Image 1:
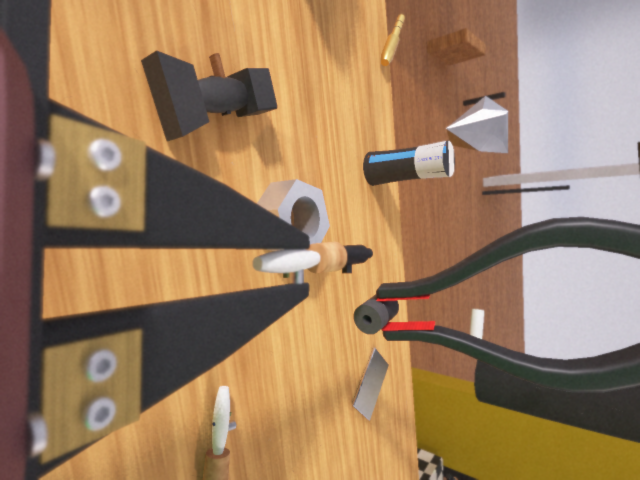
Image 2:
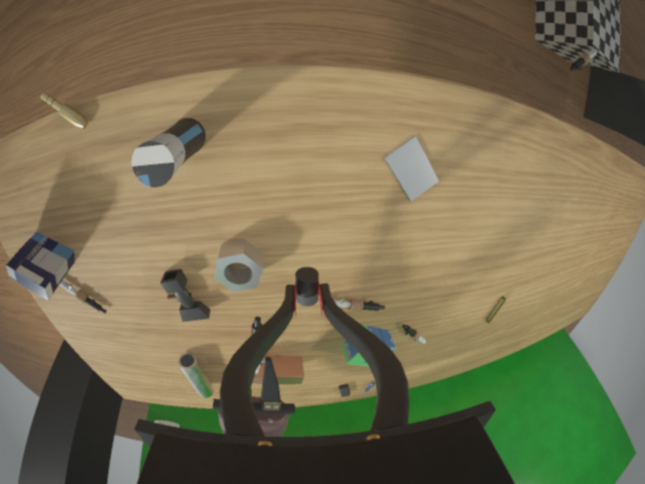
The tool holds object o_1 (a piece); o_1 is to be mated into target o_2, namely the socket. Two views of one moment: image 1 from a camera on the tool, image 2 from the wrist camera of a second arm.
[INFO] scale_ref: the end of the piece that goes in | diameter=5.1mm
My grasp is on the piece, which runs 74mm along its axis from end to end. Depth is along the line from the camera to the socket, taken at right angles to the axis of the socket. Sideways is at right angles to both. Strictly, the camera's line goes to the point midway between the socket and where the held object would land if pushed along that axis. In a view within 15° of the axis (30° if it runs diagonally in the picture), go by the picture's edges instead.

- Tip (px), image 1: (368, 253)
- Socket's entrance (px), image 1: (367, 319)
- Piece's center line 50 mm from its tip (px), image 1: (305, 259)
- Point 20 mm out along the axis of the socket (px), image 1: (348, 335)
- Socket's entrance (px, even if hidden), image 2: (307, 298)
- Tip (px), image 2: (257, 318)
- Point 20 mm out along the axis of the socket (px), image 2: (308, 317)
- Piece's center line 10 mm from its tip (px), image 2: (257, 327)
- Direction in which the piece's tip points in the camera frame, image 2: [0.17, -0.87, -0.47]
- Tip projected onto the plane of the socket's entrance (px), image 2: (256, 310)
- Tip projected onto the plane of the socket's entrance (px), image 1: (375, 249)
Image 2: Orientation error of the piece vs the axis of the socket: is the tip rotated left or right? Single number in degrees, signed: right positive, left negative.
10
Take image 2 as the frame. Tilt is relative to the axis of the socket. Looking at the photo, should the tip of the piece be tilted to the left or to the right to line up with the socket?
To the left.
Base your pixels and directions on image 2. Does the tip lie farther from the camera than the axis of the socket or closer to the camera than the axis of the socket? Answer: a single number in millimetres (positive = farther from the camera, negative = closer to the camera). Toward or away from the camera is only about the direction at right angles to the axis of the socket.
-7.2
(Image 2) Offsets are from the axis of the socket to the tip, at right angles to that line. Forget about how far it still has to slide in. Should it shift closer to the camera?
No
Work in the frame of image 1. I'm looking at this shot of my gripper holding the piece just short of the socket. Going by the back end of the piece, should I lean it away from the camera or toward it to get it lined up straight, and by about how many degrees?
Away from the camera, 6°
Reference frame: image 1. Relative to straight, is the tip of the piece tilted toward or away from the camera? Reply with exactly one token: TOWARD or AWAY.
AWAY
